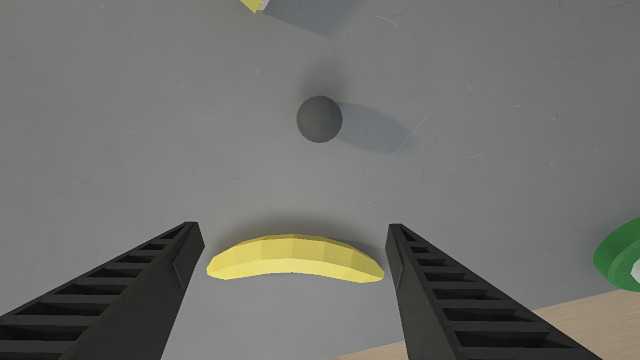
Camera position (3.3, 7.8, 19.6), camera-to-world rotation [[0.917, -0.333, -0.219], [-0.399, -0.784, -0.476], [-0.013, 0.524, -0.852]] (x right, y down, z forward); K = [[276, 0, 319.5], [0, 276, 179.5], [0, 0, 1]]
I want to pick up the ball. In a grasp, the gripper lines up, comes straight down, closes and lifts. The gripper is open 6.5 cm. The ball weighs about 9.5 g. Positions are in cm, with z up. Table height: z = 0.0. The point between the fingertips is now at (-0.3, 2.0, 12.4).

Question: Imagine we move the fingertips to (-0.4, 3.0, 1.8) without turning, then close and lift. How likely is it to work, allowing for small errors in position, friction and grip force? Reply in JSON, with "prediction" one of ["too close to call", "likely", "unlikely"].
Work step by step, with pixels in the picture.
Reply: Open fingertips: (252, 113) and (350, 114)
Their height above the table: 1.8 cm
Way in: clear.
The fingers overlap it by 1.3 cm from their tips.
Width at the pads: 2.9 cm
Once gripped, the pads press on it about 10° from head-on.
Weight: about 9.5 g
Center of mass: (319, 119), 0.5 cm horizontally from the middle of where it's gripped
The pads can hold that.
Answer: {"prediction": "likely"}

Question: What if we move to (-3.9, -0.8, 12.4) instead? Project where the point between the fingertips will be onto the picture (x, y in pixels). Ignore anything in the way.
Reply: (248, 304)

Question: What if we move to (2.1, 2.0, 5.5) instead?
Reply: (344, 134)

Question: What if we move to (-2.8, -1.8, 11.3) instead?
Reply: (284, 290)
